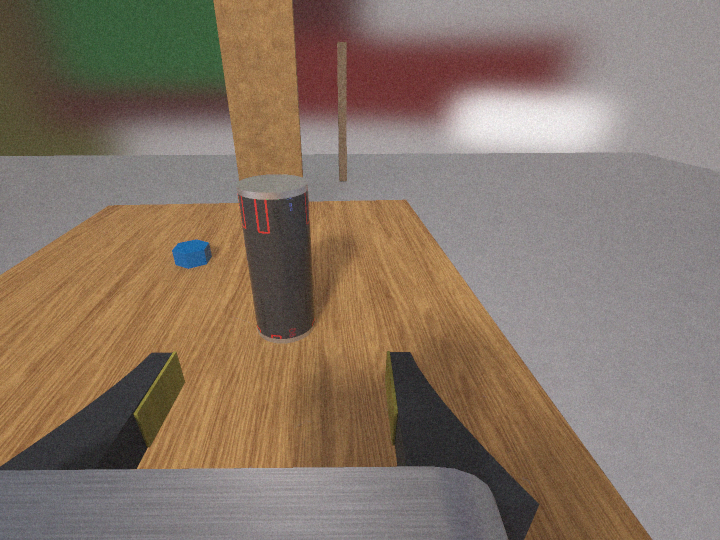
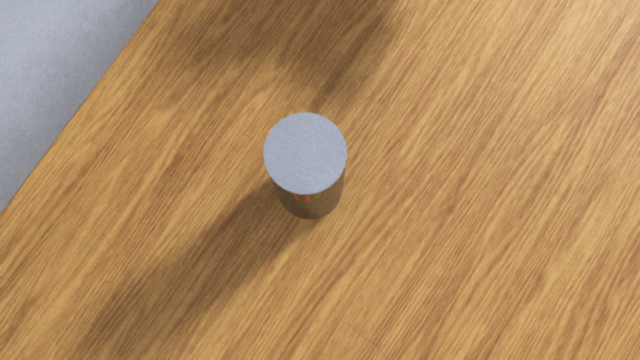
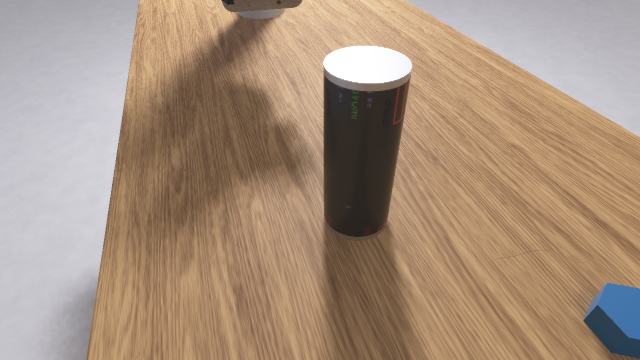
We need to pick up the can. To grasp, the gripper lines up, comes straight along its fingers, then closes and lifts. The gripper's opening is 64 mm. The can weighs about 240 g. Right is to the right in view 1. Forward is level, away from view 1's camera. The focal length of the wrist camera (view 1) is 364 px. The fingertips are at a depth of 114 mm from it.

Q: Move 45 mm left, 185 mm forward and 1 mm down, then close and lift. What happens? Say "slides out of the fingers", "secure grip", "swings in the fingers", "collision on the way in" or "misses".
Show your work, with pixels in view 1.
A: Open fingertips: (227, 194) and (312, 195)
Their height above the table: 125 mm
Way in: clear.
The fingers overlap it by 23 mm from their tips.
Width at the pads: 51 mm
Once gripped, the pads press on it about 10° from head-on.
Weight: about 240 g
Center of mass: (280, 261)
The pads can hold that.
Answer: secure grip

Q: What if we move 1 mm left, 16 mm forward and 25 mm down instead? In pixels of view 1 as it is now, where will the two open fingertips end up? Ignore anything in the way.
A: (211, 385) and (377, 385)

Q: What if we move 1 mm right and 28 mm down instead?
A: (201, 426) and (385, 425)
